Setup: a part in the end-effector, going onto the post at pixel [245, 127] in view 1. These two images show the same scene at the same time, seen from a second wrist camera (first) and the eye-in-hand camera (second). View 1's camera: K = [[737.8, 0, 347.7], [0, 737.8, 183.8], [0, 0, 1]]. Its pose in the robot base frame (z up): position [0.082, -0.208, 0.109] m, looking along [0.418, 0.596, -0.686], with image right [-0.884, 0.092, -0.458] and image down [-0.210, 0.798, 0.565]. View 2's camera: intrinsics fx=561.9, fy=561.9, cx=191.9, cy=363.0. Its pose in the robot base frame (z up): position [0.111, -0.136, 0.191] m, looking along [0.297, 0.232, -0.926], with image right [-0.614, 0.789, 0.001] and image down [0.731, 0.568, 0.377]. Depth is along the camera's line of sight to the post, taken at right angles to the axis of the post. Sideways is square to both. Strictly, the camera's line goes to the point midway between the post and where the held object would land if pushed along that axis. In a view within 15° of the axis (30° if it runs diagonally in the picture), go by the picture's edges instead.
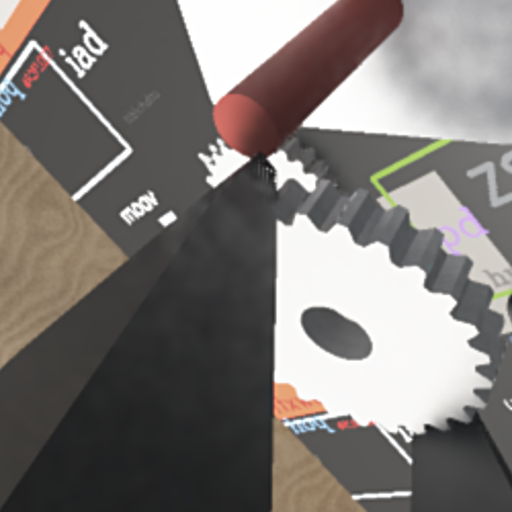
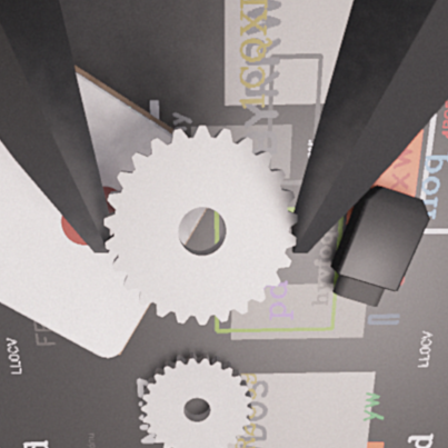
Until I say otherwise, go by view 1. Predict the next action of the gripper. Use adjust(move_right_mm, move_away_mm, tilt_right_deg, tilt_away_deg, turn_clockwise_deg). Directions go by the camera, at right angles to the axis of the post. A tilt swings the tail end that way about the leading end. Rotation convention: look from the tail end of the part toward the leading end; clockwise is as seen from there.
adjust(-31.5, -8.9, -4, -1, 0)
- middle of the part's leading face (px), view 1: (355,298)
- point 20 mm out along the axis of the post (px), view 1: (166,200)
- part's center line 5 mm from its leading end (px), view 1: (343,321)
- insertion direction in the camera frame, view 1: [0.46, -0.57, 0.69]
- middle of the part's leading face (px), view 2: (199,227)
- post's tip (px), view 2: (82,223)
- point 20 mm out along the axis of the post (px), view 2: (68,235)
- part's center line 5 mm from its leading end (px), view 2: (201,230)
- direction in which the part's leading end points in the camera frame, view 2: [-0.08, -0.38, 0.92]
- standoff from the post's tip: 5.2 mm
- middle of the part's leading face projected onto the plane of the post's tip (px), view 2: (199,224)
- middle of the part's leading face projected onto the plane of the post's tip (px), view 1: (369,278)
